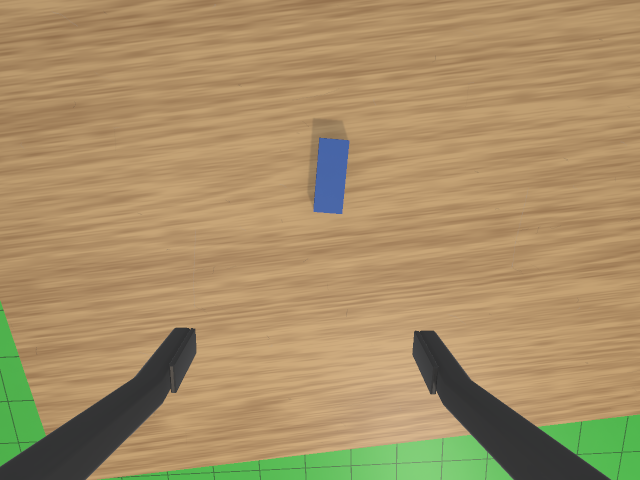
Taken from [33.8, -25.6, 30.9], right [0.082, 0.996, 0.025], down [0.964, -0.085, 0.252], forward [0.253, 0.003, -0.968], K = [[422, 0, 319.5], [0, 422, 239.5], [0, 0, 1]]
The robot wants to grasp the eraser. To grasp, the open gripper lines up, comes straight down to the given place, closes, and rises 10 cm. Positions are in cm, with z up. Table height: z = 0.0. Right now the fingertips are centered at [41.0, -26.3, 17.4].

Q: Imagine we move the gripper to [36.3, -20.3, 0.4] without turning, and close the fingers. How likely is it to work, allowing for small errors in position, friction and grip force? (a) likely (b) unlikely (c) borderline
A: b

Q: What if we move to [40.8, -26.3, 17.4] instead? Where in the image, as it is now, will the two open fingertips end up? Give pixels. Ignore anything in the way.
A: [195, 336] and [412, 338]

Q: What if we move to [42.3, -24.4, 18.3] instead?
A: [254, 381] and [478, 383]

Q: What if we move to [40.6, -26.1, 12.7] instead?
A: [226, 282] and [392, 284]

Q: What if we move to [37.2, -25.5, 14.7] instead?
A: [221, 215] and [416, 219]

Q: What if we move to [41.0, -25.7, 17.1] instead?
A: [216, 334] and [428, 336]

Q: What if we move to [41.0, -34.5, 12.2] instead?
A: [52, 301] and [216, 303]

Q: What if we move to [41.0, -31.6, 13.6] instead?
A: [97, 308] and [273, 310]

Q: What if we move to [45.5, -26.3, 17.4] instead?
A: [215, 448] and [416, 448]
